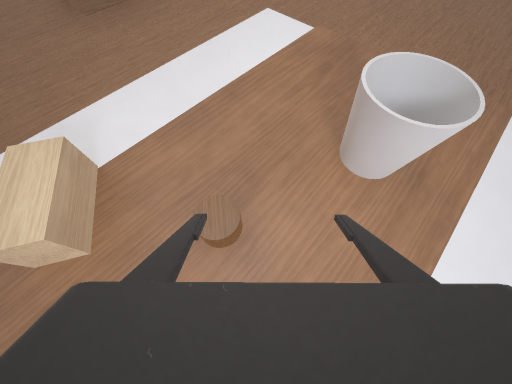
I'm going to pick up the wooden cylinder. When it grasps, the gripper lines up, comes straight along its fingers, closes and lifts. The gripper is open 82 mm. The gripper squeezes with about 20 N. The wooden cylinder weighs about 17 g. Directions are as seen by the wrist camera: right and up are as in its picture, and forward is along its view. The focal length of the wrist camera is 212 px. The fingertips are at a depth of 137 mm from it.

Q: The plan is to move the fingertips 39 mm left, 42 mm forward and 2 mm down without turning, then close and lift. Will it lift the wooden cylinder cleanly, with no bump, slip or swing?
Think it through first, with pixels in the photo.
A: Open fingertips: (171, 213) and (269, 213)
Their height above the table: 14 mm
Way in: clear.
The fingers overlap it by 20 mm from their tips.
Width at the pads: 37 mm
Once gripped, the pads press on it head-on.
Weight: about 17 g
Center of mass: (218, 221)
The pads can hold that.
Answer: Yes.
